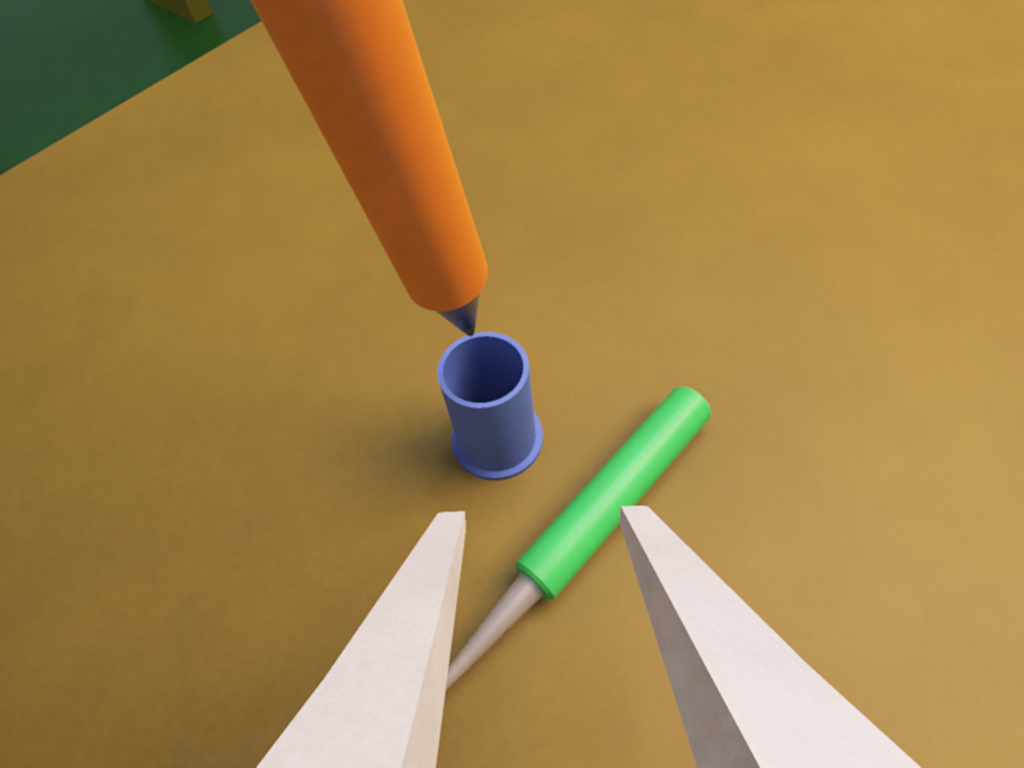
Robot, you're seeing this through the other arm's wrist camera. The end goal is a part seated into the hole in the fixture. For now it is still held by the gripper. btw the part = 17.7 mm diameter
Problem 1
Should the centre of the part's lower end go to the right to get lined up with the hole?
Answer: yes

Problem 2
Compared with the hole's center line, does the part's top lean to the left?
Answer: yes

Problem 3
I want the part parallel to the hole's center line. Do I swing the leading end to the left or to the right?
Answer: left

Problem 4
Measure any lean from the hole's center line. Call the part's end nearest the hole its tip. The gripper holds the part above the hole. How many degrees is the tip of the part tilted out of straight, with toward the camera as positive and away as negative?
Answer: -6.4°

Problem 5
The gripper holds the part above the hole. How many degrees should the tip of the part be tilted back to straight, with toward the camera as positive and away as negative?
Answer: +6.4°

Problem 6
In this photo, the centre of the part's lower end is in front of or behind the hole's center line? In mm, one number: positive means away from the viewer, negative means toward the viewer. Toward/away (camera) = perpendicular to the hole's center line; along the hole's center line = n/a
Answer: 2.1

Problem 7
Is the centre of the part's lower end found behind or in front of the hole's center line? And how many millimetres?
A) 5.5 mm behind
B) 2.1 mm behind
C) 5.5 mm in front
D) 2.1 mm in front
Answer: B
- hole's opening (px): (482, 368)
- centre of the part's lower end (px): (470, 333)
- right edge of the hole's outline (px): (522, 360)
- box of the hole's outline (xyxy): [442, 336, 523, 402]
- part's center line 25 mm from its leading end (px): (445, 273)
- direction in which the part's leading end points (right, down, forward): [0.16, 0.43, 0.89]
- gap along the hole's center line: 12.4 mm
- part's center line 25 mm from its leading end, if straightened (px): (455, 260)
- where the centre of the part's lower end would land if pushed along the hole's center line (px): (477, 362)
